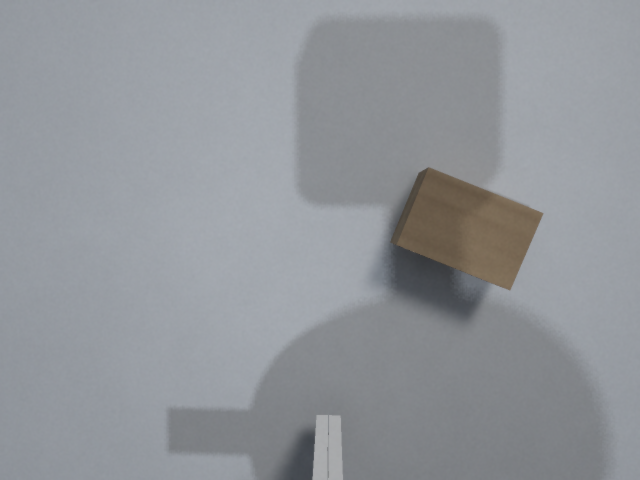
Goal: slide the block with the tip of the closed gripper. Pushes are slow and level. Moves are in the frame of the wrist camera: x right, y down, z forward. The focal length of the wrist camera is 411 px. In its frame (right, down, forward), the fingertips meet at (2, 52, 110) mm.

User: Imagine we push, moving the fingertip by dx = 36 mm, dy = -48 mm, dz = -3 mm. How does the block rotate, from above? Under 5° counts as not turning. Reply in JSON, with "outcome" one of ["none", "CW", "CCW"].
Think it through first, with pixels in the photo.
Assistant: The push goes from (328, 436) to (466, 256).
In the photo, it goes mostly up.
The center of mass is at (462, 228).
The push's line passes right of the center of mass.
Pushing up, right of the center of mass, turns it counterclockwise.
Answer: {"outcome": "CCW"}

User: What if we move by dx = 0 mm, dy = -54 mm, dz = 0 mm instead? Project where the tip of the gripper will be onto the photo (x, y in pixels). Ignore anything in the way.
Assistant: (328, 232)
